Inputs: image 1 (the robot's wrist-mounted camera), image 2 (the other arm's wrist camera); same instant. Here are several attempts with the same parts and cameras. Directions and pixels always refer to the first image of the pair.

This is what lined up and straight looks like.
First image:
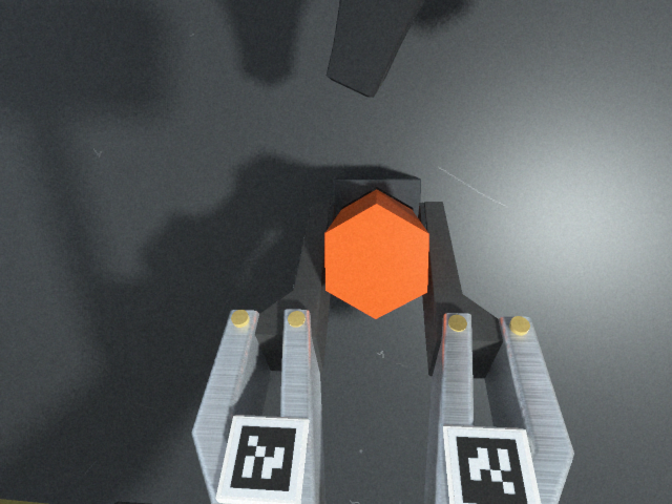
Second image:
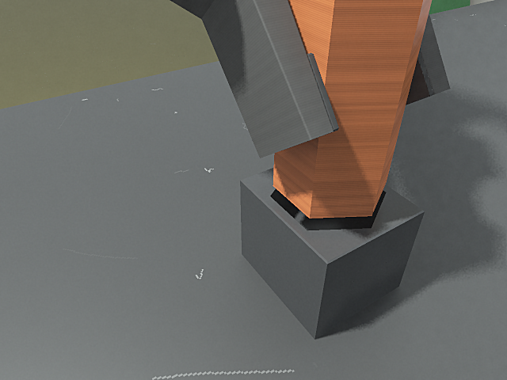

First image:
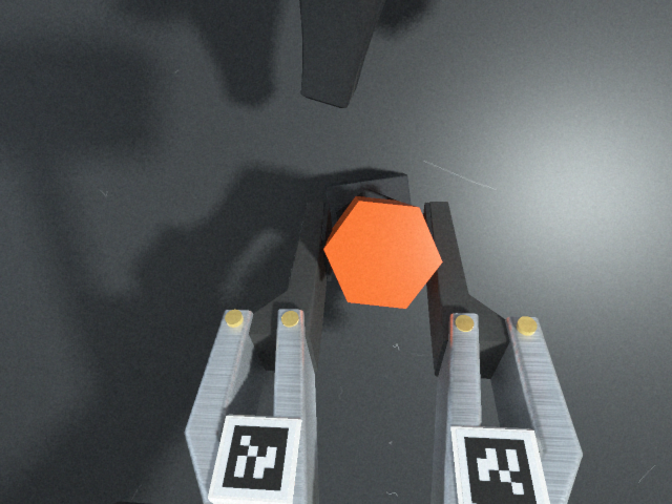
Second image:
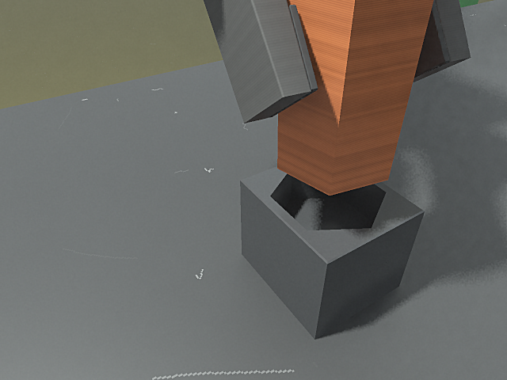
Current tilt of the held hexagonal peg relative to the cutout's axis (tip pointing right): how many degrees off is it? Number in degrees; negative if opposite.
-4
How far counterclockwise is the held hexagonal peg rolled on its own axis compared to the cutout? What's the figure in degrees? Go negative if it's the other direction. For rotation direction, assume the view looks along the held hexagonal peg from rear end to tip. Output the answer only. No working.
16
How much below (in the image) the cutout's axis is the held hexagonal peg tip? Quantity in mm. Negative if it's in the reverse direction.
0.3
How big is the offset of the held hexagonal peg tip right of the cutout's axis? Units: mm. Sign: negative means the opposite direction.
0.0
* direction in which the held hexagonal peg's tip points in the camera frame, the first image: [0.03, -0.13, 0.99]

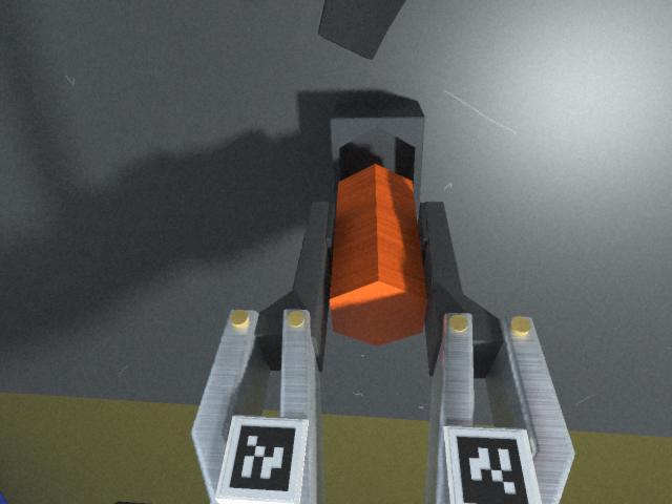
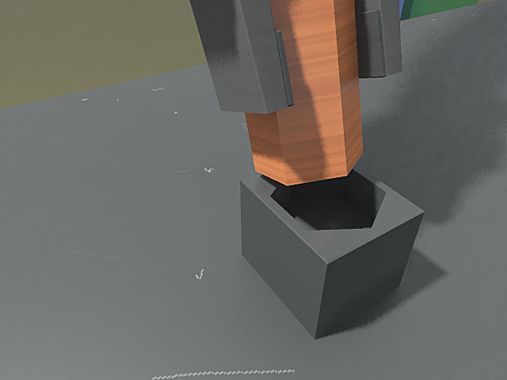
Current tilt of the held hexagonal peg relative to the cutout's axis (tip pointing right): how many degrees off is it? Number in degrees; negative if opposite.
-1
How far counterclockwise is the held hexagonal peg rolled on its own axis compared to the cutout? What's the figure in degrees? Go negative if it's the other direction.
0
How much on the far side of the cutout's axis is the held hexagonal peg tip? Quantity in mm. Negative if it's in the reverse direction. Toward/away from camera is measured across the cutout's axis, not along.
10.3
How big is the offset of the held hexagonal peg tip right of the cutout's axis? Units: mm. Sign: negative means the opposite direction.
-0.5
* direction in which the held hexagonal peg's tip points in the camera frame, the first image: [0.05, -0.69, 0.72]

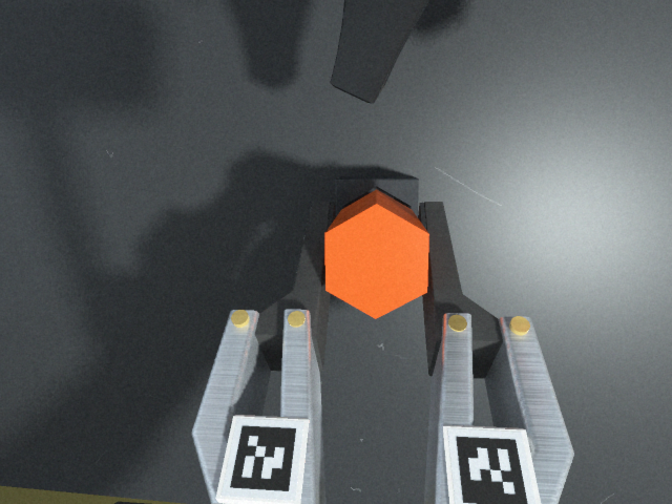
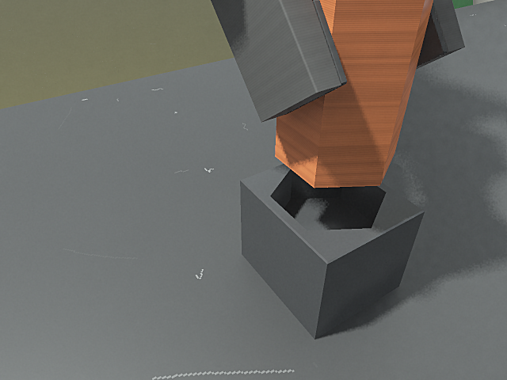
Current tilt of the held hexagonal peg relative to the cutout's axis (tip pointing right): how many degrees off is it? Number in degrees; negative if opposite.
0
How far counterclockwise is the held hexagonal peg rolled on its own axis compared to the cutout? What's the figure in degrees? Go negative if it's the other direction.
0
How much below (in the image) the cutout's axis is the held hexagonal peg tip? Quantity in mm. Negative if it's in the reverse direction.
-0.3
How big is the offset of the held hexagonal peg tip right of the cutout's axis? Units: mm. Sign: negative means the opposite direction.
0.0
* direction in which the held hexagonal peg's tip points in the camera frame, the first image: [0.10, -0.18, 0.98]

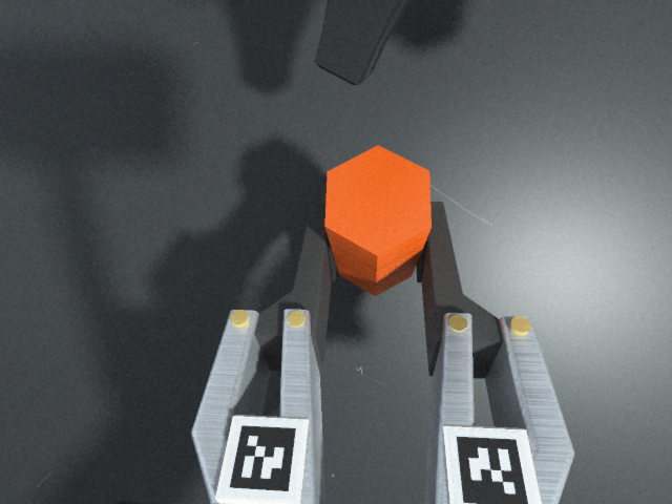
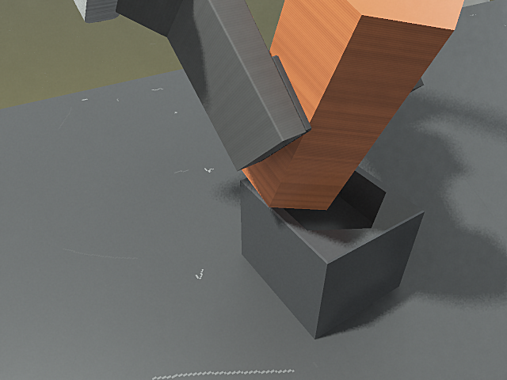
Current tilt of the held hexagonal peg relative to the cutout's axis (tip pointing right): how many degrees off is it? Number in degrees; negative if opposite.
0
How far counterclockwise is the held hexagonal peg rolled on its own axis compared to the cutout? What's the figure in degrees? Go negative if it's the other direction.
3
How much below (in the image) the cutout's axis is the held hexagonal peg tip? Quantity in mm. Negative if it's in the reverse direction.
9.1
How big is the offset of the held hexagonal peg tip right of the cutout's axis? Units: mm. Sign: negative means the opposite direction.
6.5
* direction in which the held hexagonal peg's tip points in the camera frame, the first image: [0.08, 0.30, 0.95]

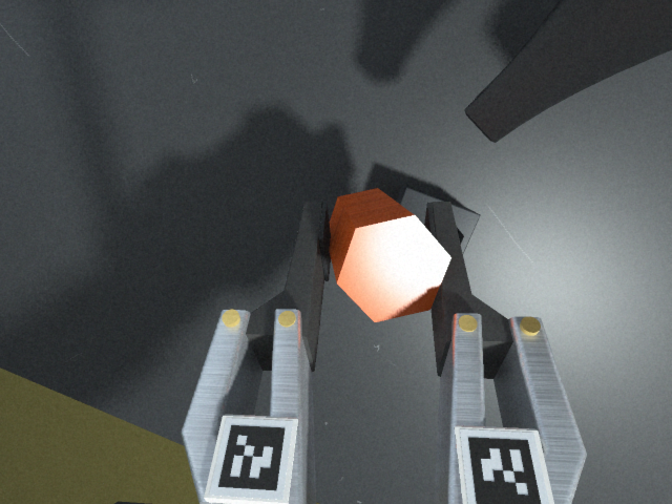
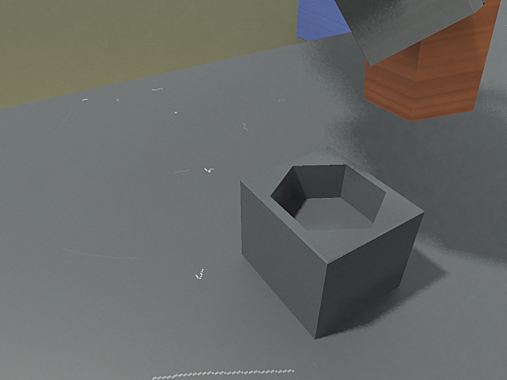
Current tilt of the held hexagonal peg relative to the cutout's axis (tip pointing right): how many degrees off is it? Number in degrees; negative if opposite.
-10
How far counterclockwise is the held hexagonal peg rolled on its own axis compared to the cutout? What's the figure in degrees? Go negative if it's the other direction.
2
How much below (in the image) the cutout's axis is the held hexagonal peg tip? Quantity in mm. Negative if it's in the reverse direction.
-10.6
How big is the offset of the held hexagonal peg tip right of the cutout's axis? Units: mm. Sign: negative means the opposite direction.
-27.7
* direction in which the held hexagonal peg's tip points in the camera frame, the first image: [-0.08, -0.25, 0.97]
